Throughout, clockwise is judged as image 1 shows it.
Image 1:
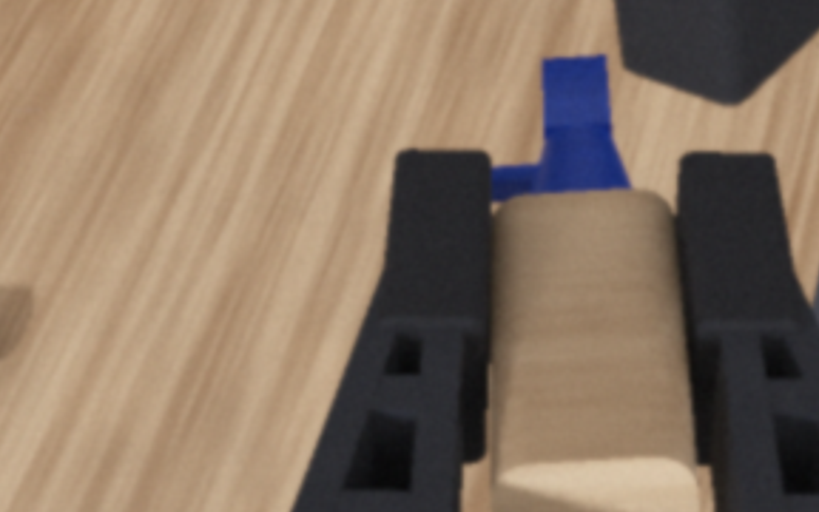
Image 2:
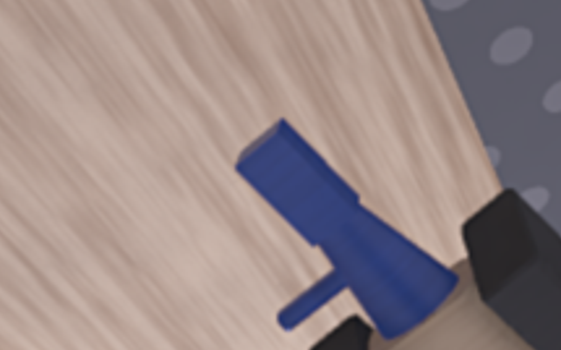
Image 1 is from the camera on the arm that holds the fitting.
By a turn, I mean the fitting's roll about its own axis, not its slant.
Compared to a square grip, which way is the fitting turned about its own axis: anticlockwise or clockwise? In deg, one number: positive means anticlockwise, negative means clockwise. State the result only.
5
